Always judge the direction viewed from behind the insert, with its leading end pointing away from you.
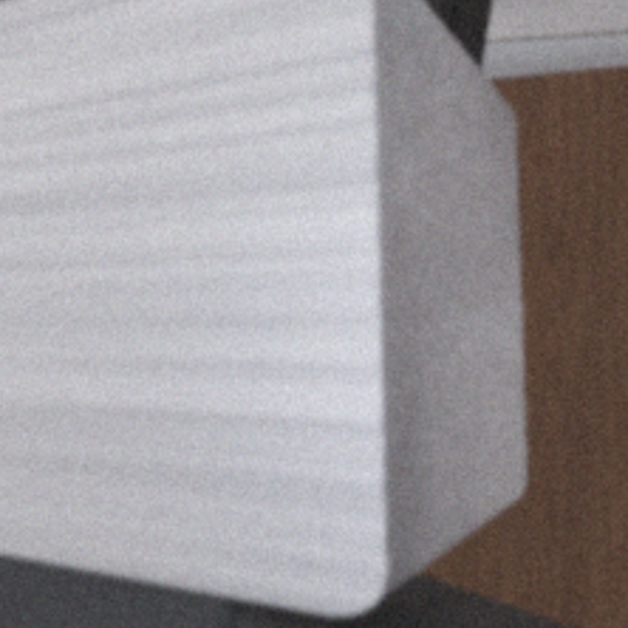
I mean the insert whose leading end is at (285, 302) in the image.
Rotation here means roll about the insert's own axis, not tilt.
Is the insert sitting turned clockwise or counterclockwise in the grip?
counterclockwise

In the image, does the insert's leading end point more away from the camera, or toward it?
away
